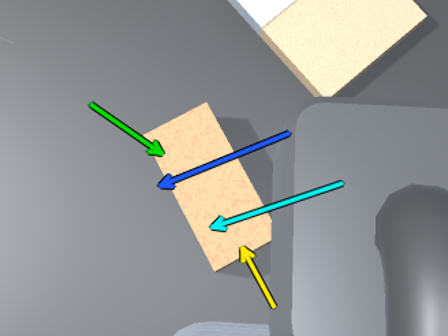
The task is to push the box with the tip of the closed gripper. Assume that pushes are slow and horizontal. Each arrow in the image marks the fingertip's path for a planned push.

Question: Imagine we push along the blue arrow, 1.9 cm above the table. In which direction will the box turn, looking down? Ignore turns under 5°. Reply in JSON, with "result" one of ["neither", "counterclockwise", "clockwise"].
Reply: {"result": "counterclockwise"}

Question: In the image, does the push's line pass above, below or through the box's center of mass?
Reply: Above it

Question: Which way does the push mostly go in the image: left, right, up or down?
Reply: left
